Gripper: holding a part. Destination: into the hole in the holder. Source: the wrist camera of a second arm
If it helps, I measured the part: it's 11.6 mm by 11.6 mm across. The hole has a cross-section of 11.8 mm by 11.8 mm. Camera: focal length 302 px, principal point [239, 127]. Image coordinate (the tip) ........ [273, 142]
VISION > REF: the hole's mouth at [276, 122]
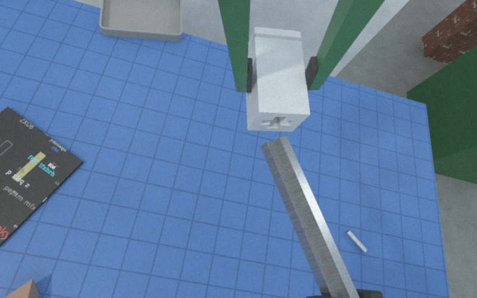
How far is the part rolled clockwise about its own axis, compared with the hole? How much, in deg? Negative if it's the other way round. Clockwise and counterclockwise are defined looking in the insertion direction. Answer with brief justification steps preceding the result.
Across its tip, its midline runs from [265, 148] to [282, 135]
Matched to the hole, that would run from [269, 147] to [278, 137]
So it's rolled about 23° clockwise
So: 23
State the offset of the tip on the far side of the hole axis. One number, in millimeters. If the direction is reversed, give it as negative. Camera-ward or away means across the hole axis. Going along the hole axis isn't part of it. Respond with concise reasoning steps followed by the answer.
Tip at [273, 142], hole at [276, 122]
Gap along the axis ≈ 7.7 mm
Pushed straight in, it lands at [272, 124]
Its miss has a component of 1.3 px away from the camera
Scale that way ≈ 0.86 px/mm
Offset = 1.3 / 0.86 = 1.5 mm
So: 1.5
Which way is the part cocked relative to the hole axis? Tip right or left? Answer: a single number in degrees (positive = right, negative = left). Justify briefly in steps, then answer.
Tip at [273, 142]
50 mm back along its center line: [329, 271]
If it were straight, that would be at [283, 281]
The difference has a component of 46.9 px right
At about 2.95 px/mm, that's 46.9 / 2.95 = 15.9 mm
Its back end leans asin(15.9 / 50) = 19° that way, so its tip points left
So: -19
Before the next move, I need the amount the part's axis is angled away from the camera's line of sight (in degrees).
76
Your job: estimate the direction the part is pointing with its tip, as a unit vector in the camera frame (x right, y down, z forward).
[-0.35, -0.88, 0.33]
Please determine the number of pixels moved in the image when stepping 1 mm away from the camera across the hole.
0.9
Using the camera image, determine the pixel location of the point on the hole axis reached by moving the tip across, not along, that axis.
[278, 141]
